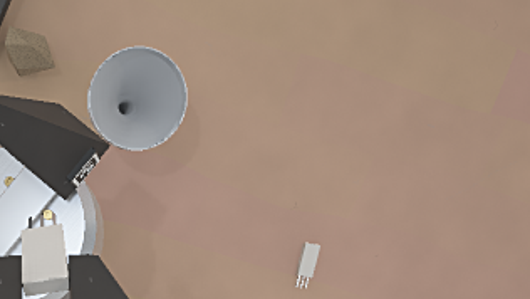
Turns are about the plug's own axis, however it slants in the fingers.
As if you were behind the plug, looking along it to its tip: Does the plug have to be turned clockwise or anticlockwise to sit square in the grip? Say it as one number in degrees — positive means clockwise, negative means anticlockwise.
8.2
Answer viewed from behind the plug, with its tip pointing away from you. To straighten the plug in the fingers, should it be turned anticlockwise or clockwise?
Clockwise
